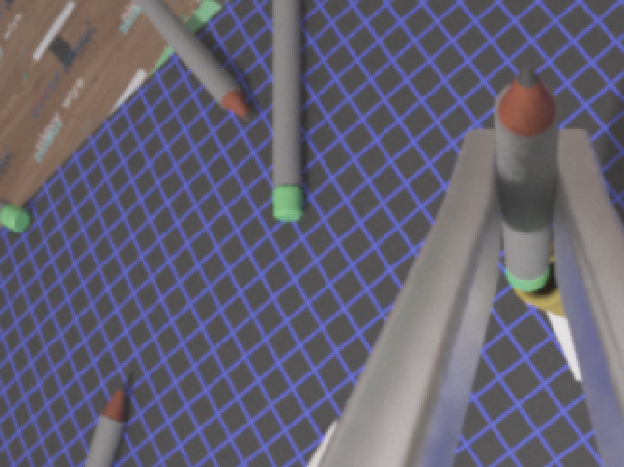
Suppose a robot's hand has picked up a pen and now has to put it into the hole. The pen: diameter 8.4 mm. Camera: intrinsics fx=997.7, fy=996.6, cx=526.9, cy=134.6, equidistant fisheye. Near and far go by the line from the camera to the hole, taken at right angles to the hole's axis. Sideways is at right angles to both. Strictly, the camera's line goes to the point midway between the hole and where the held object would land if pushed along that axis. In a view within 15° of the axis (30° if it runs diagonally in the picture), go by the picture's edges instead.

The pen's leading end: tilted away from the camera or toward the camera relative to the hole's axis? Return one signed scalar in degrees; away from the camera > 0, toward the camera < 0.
16
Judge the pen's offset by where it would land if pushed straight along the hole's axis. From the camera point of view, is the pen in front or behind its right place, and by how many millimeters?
Behind, 1 mm
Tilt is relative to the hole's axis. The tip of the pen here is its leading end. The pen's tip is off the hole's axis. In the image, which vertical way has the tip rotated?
Down
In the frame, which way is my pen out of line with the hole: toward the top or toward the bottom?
bottom
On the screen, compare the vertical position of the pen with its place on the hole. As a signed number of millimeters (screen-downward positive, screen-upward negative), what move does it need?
-1 mm
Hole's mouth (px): (541, 273)
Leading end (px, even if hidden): (527, 272)
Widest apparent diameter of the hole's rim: 44 px
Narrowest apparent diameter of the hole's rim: 40 px
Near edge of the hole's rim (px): (559, 282)
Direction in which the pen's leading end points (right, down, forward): [0.00, 0.39, 0.92]
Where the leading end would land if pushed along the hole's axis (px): (533, 275)
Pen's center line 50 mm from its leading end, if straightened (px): (414, 212)
